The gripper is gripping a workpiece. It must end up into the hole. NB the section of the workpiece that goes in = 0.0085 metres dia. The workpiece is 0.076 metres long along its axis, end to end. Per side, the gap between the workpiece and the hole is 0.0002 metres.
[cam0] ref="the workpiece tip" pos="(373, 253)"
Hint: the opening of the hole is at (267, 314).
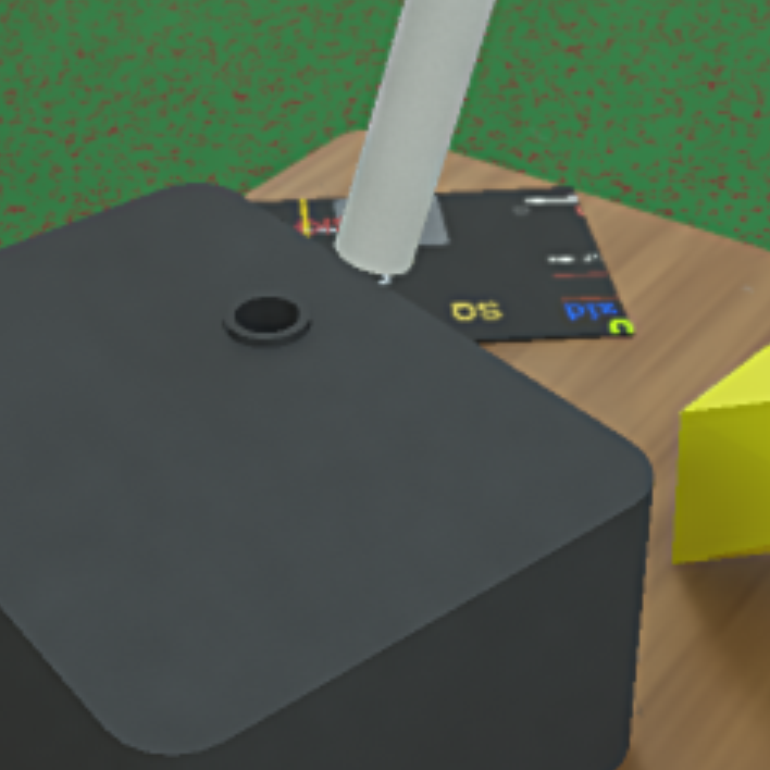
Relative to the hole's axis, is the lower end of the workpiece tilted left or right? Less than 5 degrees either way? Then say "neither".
left
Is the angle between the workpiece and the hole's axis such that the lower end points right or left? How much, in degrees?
left, 15.2 degrees
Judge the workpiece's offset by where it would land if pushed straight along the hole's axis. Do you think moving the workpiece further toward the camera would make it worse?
Yes
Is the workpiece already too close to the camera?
Yes
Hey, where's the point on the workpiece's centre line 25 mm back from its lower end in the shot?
(436, 43)
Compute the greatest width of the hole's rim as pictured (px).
66 px
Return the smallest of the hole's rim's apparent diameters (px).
36 px
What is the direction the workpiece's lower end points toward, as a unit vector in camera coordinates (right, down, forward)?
[-0.21, 0.87, 0.44]
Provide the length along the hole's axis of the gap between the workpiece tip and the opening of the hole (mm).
29 mm
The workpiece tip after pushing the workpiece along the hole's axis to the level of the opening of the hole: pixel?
(374, 471)
